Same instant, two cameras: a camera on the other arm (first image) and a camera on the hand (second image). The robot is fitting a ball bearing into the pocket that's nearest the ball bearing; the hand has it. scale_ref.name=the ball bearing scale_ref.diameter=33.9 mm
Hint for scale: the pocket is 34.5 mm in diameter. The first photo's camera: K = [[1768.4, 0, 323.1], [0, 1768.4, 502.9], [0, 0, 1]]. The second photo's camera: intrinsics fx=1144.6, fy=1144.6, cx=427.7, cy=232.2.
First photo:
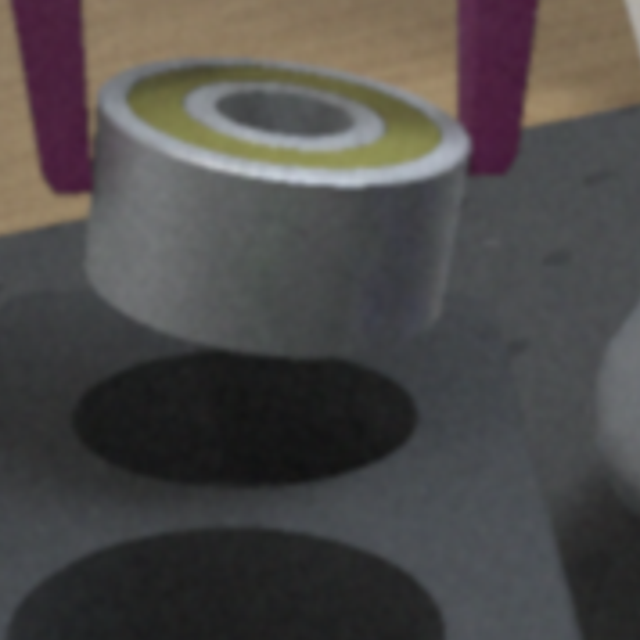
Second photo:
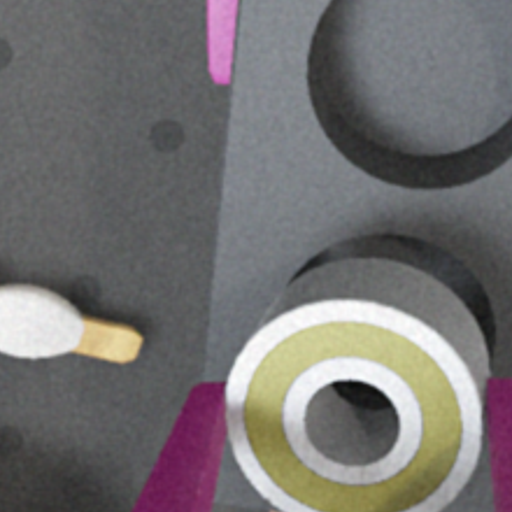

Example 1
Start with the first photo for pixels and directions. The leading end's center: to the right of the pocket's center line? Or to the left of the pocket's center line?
Right
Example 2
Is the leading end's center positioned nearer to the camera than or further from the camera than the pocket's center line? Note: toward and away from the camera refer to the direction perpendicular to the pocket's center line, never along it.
Nearer
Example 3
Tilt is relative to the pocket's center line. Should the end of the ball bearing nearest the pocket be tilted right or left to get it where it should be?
right
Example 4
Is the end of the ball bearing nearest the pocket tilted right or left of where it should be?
left
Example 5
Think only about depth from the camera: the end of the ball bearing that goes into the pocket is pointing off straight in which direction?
Away from the camera
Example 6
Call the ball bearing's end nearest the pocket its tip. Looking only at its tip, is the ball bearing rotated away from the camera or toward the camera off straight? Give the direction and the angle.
Away from the camera, 3°
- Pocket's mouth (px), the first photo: (245, 412)
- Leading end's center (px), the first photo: (264, 278)
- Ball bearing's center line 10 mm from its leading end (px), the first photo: (277, 178)
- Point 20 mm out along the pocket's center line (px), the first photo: (242, 218)
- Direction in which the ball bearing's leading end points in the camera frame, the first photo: [-0.13, 0.86, 0.49]
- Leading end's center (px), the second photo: (370, 369)
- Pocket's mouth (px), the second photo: (385, 336)
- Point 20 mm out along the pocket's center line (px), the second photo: (382, 403)
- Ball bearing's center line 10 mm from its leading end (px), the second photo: (359, 401)
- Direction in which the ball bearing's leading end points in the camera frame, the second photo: [0.10, -0.31, 0.94]
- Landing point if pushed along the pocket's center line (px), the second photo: (373, 322)
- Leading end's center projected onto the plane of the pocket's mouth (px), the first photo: (266, 420)
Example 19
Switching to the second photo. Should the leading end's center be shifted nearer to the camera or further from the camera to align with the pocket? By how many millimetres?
2.2 mm further
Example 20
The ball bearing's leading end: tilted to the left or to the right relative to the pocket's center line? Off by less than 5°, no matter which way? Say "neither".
Right
